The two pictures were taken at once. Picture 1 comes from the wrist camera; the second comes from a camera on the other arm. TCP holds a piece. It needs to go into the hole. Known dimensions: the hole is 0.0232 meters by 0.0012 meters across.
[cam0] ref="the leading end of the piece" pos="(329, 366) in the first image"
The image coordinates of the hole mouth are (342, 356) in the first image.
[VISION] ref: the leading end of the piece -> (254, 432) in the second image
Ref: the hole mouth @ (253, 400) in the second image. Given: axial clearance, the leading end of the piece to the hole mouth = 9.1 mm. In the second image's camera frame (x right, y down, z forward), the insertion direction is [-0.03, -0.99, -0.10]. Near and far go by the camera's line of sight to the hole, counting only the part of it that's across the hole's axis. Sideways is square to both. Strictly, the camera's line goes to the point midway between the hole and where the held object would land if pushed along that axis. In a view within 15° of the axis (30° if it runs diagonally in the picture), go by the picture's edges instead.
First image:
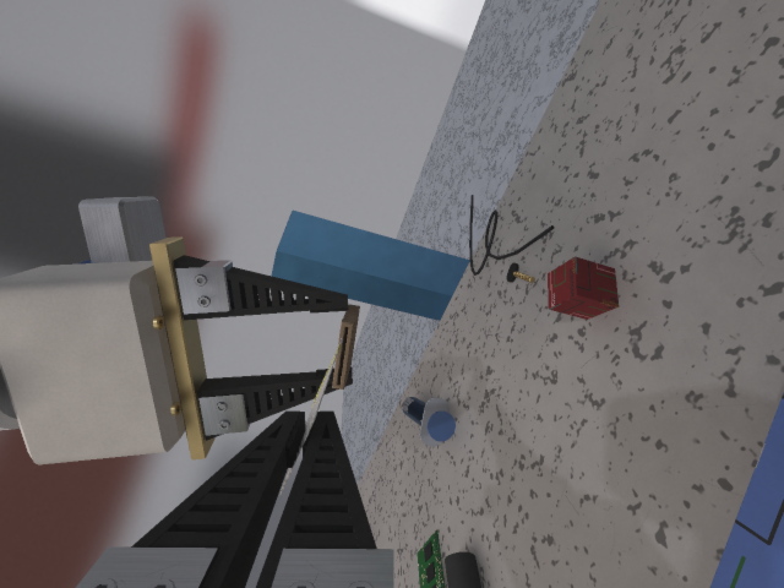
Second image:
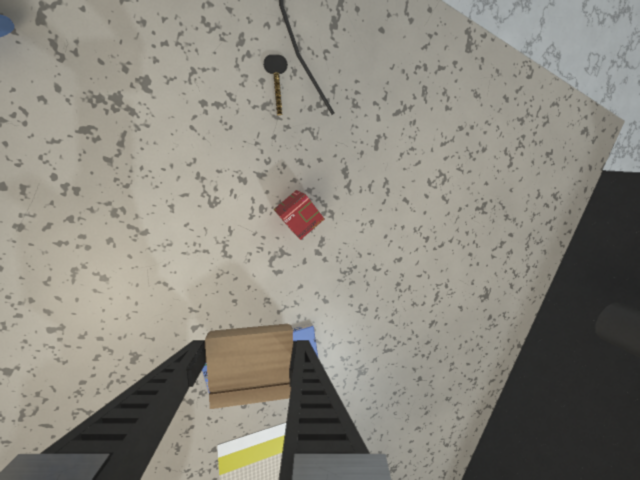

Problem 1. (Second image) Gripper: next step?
Turn the piece 15° anticlockwise, as seen from its tail end. Move the piece 3.1 mm further from the camera. Then slide it straight in.

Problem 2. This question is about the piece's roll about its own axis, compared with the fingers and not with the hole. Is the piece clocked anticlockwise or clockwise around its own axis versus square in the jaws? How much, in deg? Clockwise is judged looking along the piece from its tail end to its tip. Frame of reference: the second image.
clockwise, 24°
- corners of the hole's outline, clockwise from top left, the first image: (345, 327), (348, 327), (340, 385), (336, 385)
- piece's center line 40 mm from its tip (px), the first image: (304, 436)
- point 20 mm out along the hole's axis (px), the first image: (333, 382)
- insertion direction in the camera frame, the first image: [0.02, -0.25, 0.97]
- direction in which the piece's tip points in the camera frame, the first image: [0.01, -0.26, 0.97]
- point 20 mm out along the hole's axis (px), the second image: (256, 457)
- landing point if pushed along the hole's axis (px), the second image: (252, 405)
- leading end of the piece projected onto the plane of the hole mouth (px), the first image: (334, 356)
